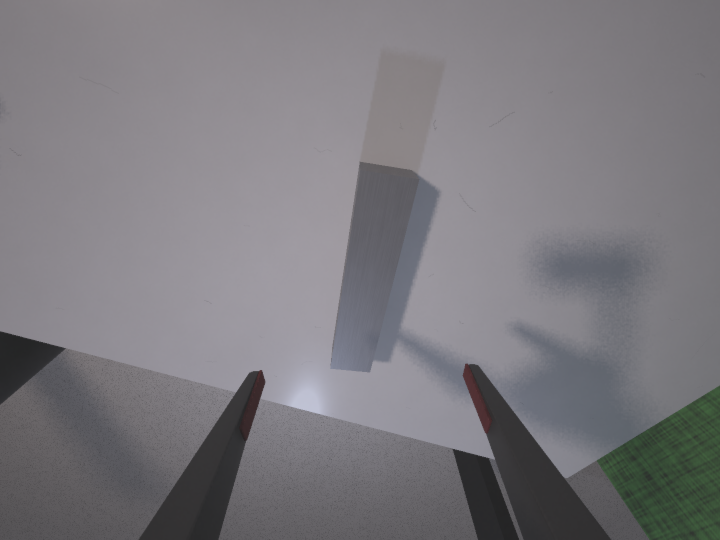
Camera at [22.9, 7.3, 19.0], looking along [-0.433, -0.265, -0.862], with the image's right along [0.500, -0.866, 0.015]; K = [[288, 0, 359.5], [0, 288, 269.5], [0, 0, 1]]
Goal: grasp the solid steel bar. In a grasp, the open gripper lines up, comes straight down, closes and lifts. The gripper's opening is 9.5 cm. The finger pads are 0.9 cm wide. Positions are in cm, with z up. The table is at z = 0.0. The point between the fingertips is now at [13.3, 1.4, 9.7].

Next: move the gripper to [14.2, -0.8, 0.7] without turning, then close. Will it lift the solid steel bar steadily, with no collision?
Yes
